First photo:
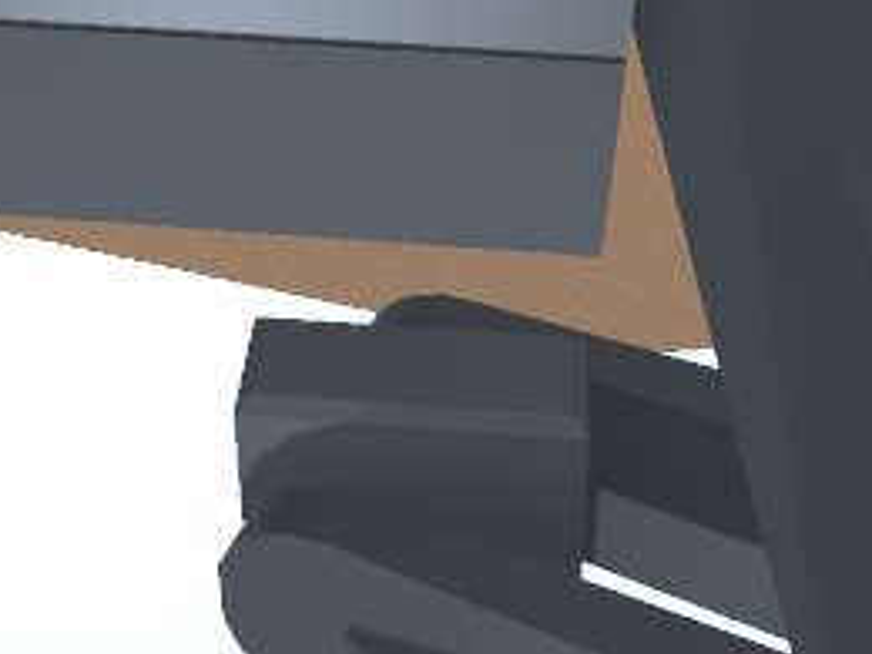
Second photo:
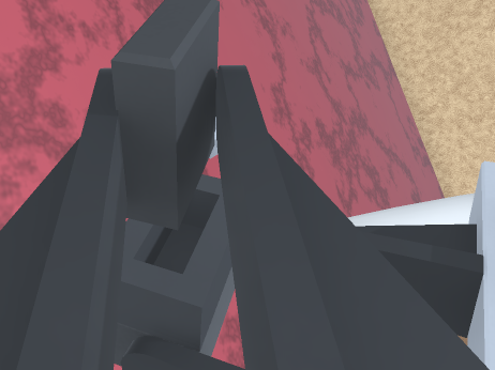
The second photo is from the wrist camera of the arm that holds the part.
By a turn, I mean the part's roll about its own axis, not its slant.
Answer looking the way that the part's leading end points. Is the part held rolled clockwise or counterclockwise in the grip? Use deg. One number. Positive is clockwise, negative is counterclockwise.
+19
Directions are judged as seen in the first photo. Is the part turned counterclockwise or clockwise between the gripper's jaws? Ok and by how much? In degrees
19 degrees counterclockwise
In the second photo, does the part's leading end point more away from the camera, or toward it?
away
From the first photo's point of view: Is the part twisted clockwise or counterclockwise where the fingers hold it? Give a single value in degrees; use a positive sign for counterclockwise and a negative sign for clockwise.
+19
